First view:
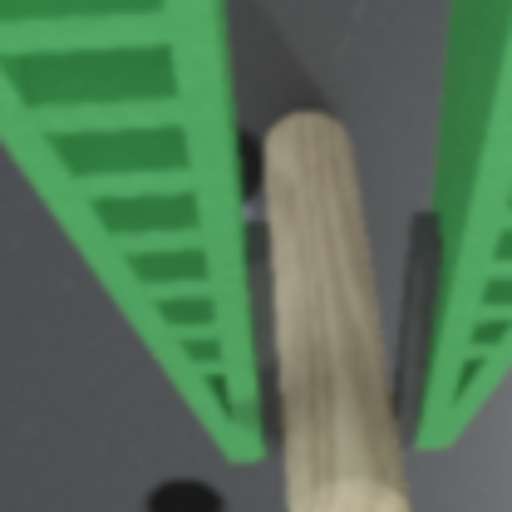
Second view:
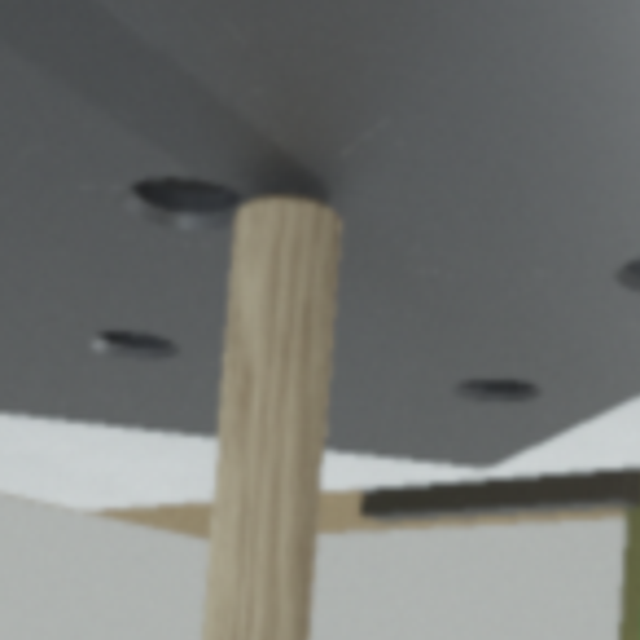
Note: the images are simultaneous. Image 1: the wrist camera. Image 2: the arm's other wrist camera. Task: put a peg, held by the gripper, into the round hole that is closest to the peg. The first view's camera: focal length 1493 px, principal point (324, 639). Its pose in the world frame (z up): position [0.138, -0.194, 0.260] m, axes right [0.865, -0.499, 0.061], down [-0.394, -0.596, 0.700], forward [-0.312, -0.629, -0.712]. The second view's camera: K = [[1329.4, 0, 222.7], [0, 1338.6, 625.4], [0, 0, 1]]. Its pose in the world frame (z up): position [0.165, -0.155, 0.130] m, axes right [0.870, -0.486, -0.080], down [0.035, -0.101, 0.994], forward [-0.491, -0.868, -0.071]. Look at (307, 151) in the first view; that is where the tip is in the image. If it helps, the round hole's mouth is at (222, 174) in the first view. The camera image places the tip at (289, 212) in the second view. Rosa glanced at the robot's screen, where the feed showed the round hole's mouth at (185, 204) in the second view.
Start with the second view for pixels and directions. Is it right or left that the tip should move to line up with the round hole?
Left
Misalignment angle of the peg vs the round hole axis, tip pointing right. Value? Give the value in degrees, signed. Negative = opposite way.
0
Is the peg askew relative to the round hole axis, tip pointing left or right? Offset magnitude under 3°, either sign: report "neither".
neither
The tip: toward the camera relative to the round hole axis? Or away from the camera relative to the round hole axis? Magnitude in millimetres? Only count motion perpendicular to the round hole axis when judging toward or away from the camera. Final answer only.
Toward, 3.7 mm
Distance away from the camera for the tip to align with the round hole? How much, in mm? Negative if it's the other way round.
3.7
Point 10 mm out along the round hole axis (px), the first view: (223, 211)
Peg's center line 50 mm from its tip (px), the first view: (332, 367)
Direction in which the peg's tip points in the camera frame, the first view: [-0.06, -0.70, 0.71]
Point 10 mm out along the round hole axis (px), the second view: (177, 293)
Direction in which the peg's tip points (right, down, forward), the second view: [0.08, -0.99, 0.07]
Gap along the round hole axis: 1.3 mm
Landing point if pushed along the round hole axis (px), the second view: (290, 200)
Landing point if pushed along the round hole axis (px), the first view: (307, 146)
